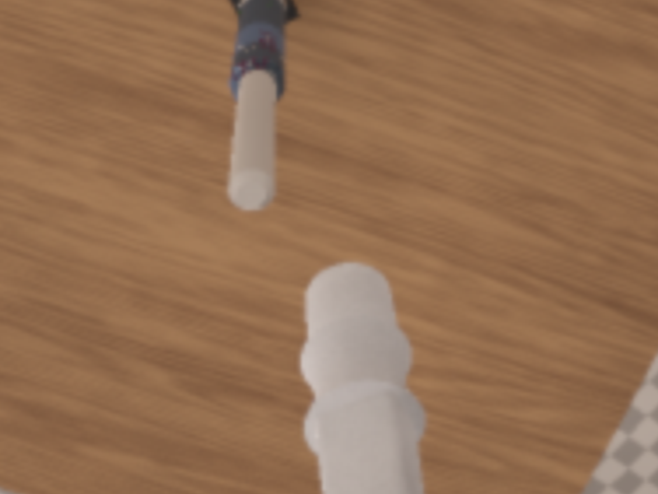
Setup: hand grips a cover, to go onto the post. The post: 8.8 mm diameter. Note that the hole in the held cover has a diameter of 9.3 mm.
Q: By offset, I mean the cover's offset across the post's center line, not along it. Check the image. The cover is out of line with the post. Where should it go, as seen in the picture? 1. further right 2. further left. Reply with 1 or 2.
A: 2

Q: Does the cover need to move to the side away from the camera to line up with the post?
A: No

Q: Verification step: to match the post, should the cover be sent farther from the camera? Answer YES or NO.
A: NO

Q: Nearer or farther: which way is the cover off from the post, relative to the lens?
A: Farther
